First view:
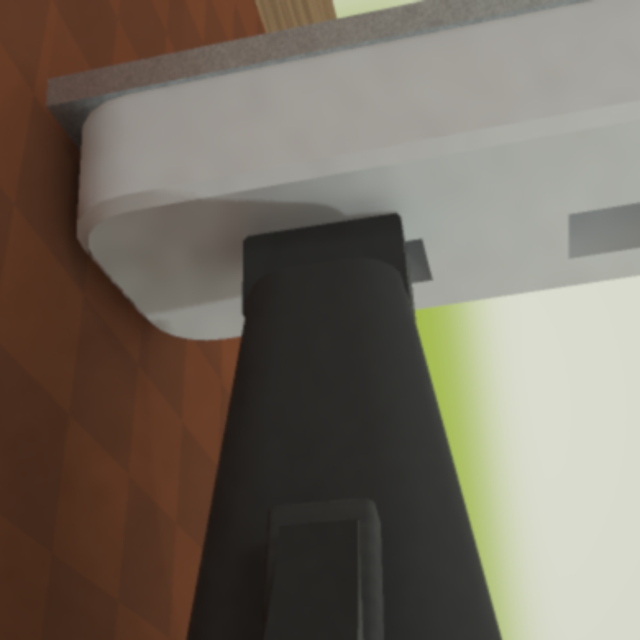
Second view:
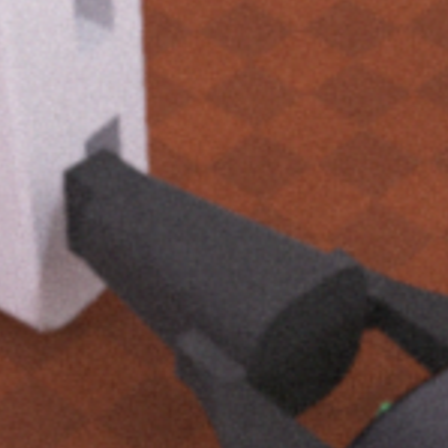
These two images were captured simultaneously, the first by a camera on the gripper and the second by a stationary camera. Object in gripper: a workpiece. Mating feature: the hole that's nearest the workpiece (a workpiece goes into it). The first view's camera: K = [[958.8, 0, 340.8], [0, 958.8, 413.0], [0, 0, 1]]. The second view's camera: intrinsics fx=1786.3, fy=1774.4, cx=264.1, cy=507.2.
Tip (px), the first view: [328, 251]
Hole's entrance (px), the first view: [354, 272]
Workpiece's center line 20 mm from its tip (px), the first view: [334, 360]
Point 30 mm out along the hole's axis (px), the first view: [366, 449]
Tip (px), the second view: [84, 198]
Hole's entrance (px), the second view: [104, 167]
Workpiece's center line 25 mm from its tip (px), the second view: [160, 250]
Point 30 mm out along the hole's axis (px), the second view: [210, 218]
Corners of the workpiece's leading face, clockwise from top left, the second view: [62, 170], [102, 148], [105, 224], [67, 246]
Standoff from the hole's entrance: 1 mm
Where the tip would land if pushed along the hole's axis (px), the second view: [79, 195]
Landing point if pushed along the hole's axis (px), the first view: [328, 243]
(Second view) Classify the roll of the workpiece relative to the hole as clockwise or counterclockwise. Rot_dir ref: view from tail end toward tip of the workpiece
Clockwise
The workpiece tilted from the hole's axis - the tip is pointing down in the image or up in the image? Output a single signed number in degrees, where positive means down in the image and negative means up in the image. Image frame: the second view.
-6.5
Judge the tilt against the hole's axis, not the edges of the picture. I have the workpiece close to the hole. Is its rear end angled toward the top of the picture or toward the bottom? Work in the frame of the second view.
Bottom
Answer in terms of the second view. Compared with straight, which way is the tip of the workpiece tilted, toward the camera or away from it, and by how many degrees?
Away from the camera, 7.8°
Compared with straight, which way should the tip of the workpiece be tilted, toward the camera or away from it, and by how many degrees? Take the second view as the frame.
Toward the camera, 7.8°
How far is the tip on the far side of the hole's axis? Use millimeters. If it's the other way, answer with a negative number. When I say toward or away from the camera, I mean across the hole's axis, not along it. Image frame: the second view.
-5
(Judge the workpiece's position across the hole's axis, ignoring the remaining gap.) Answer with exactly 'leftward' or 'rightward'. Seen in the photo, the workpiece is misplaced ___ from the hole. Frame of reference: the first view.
leftward
